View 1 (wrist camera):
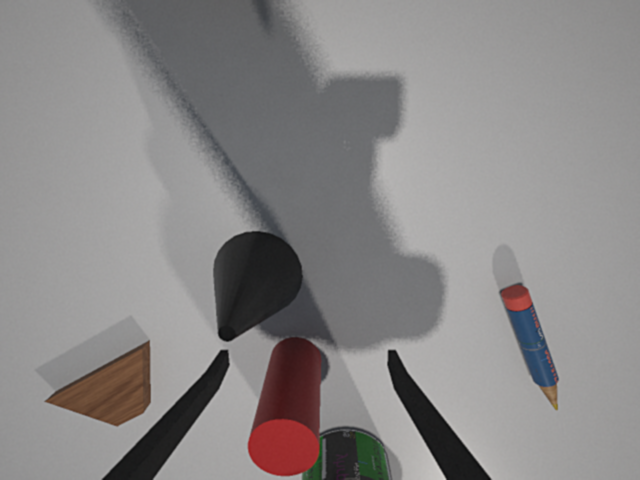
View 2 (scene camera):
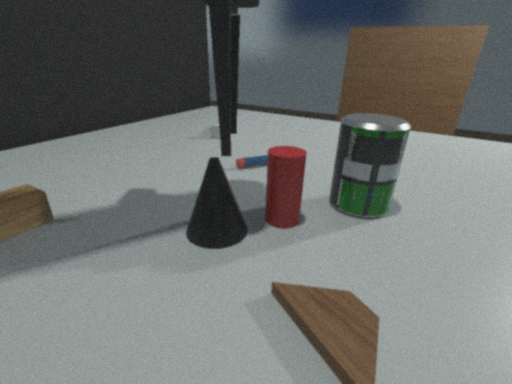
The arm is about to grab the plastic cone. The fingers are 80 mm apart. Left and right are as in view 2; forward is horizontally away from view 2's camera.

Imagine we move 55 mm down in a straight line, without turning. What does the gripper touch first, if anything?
The plastic cone
